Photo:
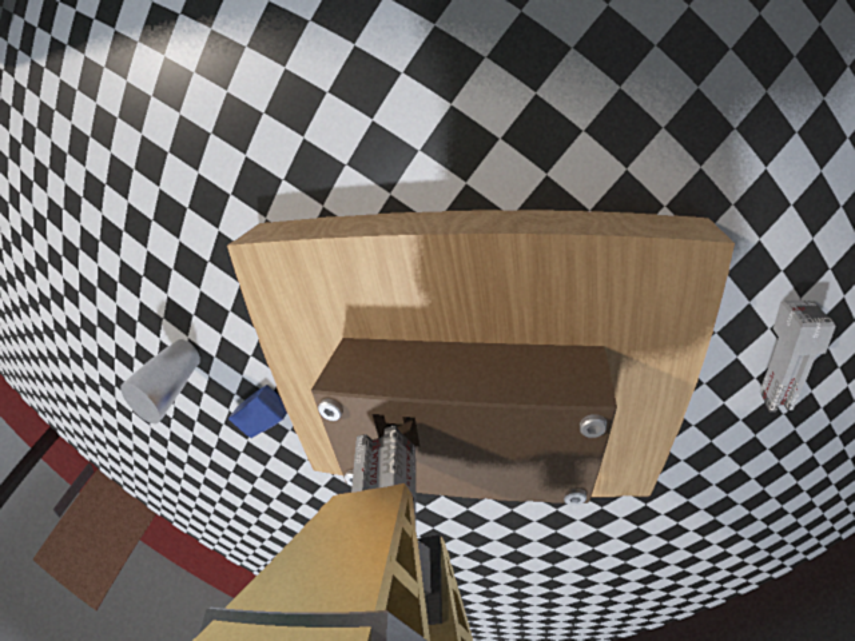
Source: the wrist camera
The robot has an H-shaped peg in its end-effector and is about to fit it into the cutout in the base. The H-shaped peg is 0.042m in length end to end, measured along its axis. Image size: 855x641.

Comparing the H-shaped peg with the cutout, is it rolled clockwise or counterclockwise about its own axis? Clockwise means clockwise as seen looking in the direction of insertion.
Counterclockwise
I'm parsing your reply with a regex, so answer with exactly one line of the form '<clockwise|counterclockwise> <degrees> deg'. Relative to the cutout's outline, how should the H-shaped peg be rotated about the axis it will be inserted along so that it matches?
clockwise 19 deg
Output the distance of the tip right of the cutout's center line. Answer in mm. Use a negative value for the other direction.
-1.7
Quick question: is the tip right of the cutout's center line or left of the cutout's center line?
Left
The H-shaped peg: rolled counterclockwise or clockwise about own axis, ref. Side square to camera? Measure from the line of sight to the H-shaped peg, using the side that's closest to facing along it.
Counterclockwise
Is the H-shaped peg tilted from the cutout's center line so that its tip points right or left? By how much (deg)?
14° left
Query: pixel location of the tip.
(386, 440)
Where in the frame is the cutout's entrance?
(396, 430)
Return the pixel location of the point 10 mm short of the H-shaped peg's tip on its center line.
(385, 472)
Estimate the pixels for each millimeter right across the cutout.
3.6
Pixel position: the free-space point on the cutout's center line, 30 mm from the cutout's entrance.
(364, 521)
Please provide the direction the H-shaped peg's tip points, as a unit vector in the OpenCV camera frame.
[-0.02, -0.66, 0.75]
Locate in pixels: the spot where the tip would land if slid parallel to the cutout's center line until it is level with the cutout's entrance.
(390, 430)
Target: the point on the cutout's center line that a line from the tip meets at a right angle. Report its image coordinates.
(393, 440)
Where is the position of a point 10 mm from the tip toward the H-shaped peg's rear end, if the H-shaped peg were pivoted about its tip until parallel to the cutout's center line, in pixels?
(376, 468)
